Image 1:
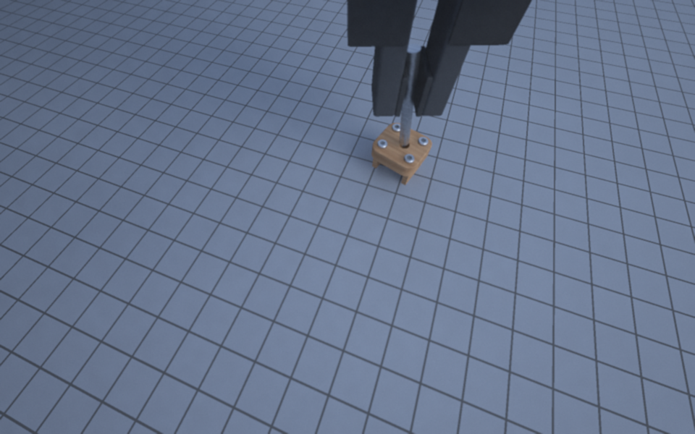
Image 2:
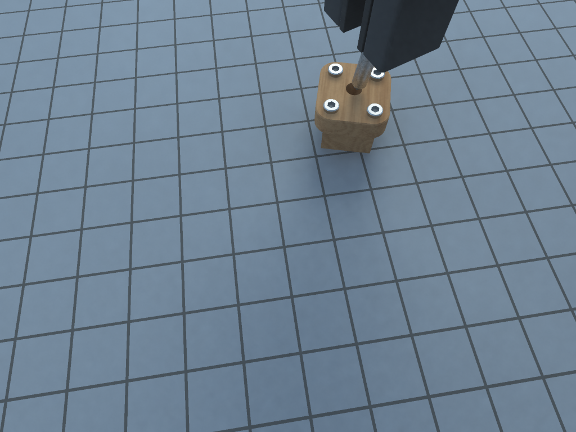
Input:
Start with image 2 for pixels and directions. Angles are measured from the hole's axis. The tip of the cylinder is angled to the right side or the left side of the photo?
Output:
It is angled to the left side.

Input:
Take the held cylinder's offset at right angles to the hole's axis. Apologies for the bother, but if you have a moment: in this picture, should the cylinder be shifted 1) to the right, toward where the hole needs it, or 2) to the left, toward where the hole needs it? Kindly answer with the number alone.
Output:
2

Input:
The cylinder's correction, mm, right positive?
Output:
-1.1 mm

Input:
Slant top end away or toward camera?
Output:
away

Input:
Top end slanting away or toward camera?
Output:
toward
